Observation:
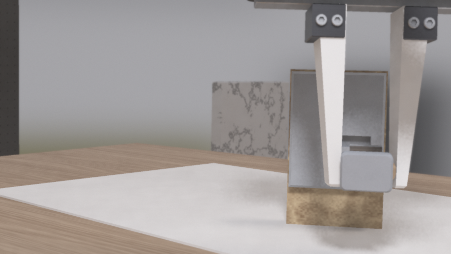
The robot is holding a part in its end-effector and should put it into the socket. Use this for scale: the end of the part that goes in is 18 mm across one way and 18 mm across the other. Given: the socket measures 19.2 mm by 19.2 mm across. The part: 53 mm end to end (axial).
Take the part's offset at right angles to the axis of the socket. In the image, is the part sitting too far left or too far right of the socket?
Right
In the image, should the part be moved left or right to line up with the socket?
Left
